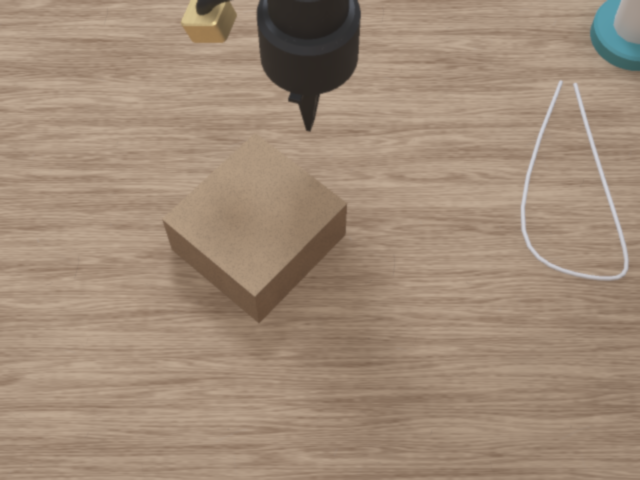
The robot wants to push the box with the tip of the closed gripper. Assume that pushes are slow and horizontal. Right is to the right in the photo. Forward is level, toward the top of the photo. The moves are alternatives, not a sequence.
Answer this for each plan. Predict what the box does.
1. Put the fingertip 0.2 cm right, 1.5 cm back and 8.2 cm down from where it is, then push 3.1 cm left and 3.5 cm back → It slides along with almost no turn.
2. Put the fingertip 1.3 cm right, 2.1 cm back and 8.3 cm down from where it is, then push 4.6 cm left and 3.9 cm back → It slides along with almost no turn.
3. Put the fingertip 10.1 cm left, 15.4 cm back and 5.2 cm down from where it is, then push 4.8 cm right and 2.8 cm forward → It slides, and turns counterclockwise by about 15° (seen from above).
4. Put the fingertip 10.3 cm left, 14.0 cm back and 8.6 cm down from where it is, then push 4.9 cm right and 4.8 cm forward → It slides, and turns counterclockwise by about 10° (seen from above).
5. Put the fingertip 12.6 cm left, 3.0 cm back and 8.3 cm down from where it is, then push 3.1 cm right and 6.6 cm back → It slides, and turns counterclockwise by about 30° (seen from above).
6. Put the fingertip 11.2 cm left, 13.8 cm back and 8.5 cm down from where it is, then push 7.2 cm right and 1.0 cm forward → It slides, and turns counterclockwise by about 30° (seen from above).
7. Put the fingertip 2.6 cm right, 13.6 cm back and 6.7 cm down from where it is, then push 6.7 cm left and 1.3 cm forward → It slides, and turns clockwise by about 15° (seen from above).
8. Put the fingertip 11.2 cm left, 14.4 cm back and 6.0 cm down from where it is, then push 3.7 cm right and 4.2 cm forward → It slides along with almost no turn.
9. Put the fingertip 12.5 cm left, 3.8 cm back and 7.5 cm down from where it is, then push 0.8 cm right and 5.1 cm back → It slides, and turns counterclockwise by about 20° (seen from above).
